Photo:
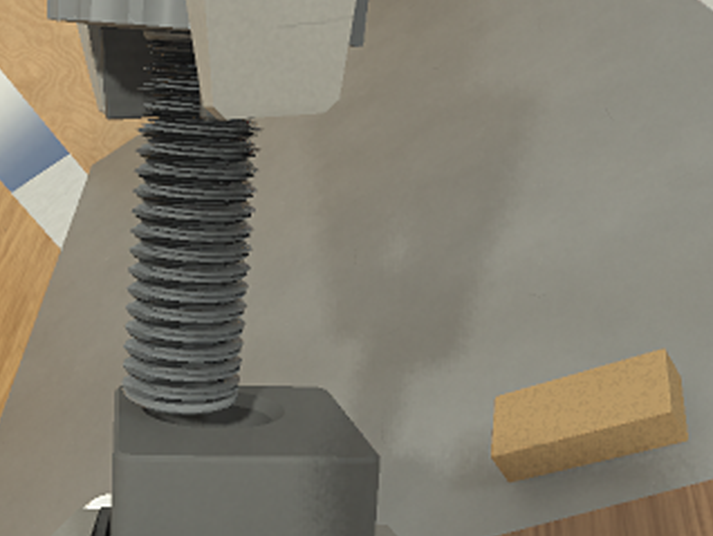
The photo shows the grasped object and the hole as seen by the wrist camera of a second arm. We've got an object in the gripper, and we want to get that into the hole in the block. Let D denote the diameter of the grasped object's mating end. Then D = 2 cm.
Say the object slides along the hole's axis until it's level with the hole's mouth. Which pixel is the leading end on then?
(179, 410)
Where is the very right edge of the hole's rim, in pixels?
(273, 410)
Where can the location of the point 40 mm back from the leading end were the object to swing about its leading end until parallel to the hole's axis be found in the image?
(189, 153)
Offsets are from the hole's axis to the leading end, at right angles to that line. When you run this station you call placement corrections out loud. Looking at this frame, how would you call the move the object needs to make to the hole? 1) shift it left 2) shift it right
2
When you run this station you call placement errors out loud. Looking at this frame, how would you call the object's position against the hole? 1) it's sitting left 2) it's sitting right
1
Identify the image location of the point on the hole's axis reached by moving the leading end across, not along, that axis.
(214, 392)
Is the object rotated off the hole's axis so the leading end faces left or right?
Left
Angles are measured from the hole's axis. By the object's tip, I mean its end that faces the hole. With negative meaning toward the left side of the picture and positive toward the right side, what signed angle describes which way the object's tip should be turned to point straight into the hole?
+2.0°
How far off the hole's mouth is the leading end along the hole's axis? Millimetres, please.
2.6 mm
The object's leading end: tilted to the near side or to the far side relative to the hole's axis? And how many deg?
Far side, 4.7°
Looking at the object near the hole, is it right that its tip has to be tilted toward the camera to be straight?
Yes
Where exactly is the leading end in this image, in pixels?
(180, 395)
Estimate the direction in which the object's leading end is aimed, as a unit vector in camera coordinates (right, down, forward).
[-0.08, 0.97, 0.24]
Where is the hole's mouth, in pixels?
(213, 407)
